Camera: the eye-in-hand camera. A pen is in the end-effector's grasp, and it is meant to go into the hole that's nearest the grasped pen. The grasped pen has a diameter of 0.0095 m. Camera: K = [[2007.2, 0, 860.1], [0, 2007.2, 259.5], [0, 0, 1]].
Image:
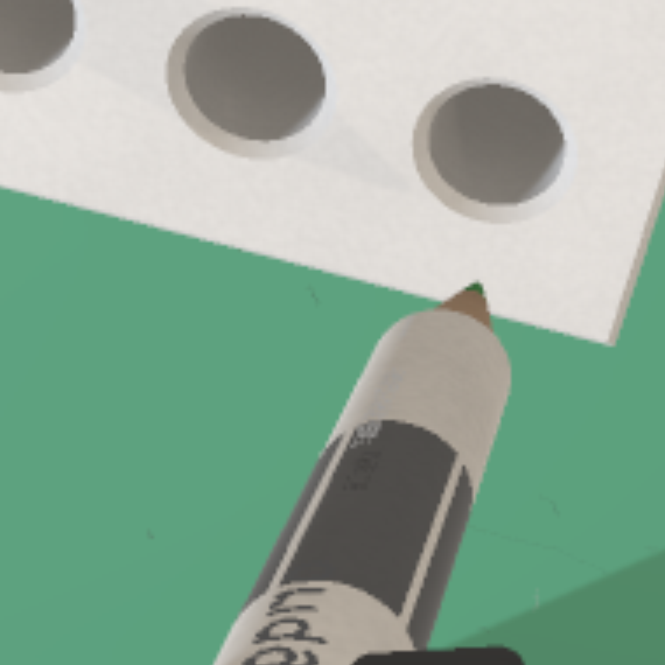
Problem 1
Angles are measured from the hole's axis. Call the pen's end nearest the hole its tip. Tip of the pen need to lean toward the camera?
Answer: Yes
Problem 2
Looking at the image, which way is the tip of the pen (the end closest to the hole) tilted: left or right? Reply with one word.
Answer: right
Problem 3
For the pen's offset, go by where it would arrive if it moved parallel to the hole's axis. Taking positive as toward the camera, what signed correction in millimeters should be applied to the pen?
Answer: +6 mm
